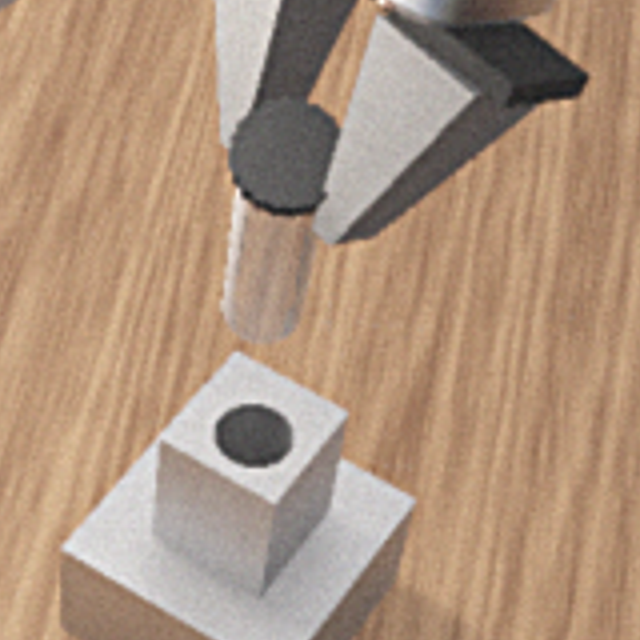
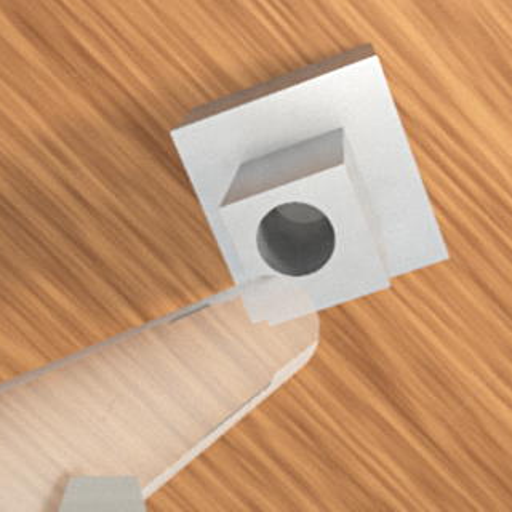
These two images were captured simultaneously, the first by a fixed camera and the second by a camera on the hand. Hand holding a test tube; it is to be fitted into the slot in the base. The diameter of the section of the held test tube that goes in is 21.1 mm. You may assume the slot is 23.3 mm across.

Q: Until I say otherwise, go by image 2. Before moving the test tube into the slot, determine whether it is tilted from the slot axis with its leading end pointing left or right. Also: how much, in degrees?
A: Right, 19 degrees
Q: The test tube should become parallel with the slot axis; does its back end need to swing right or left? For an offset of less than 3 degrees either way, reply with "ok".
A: Right
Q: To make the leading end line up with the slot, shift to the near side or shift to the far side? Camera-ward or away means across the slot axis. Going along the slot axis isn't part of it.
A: Far side
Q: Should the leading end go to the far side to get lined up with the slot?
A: Yes
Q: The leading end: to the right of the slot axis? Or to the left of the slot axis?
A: Left
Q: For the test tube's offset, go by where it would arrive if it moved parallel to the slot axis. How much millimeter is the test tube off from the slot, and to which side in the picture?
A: 1.9 mm to the left
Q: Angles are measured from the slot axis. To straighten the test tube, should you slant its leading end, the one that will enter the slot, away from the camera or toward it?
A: toward
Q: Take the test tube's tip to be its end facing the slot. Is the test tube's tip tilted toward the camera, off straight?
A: No.
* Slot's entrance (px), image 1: (254, 435)
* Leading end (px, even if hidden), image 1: (262, 307)
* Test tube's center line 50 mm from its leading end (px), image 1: (274, 238)
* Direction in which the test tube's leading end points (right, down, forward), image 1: [-0.01, 0.29, 0.96]
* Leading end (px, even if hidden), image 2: (273, 324)
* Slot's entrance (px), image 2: (295, 239)
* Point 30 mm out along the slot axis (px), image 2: (288, 283)
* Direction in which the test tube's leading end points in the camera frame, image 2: [0.31, 0.03, 0.95]
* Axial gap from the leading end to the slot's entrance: 59.3 mm
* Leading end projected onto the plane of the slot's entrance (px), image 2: (291, 225)
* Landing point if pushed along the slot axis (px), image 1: (244, 445)
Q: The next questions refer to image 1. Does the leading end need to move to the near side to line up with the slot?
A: No
